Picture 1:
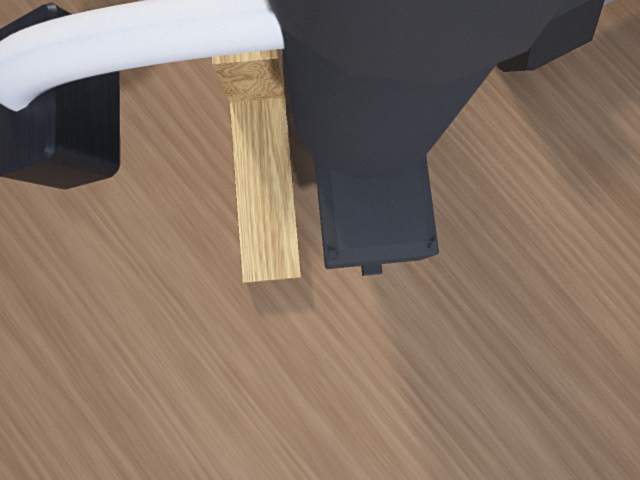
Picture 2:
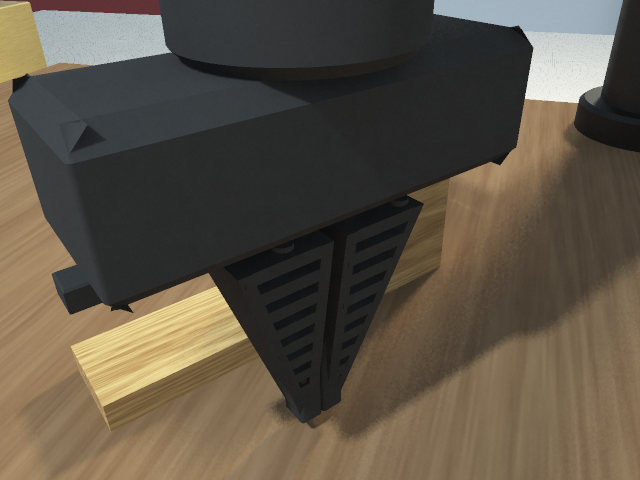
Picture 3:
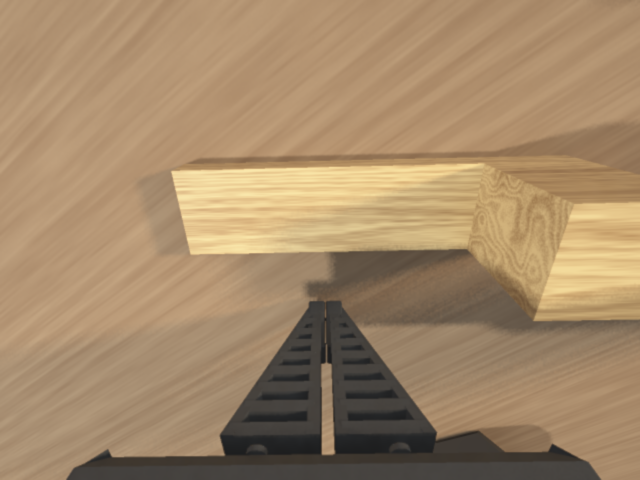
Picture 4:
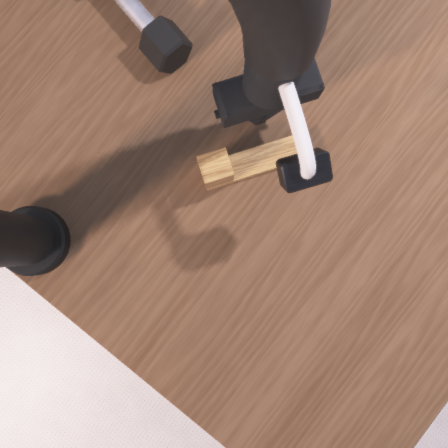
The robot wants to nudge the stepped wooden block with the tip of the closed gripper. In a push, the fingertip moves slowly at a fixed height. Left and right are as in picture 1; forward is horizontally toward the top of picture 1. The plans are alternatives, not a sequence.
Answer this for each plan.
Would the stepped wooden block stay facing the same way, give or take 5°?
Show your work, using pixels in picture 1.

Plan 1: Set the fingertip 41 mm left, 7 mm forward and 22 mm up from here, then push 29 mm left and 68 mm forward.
Center of mass: (256, 110)
Path: (278, 163) to (231, 52)
Looking along the push, its line passes 1 mm left of the center of mass.
That leaves almost no lever to turn it.
Answer: Yes.

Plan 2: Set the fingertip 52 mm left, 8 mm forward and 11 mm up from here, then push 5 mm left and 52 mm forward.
Center of mass: (256, 110)
Path: (262, 167) to (255, 85)
The line of the push goes through the center of mass.
That leaves almost no lever to turn it.
Answer: Yes.

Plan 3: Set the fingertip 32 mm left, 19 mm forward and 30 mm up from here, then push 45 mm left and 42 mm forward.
Center of mass: (256, 110)
Path: (293, 136) to (216, 65)
Looking along the push, its line passes 1 mm left of the center of mass.
That leaves almost no lever to turn it.
Answer: Yes.
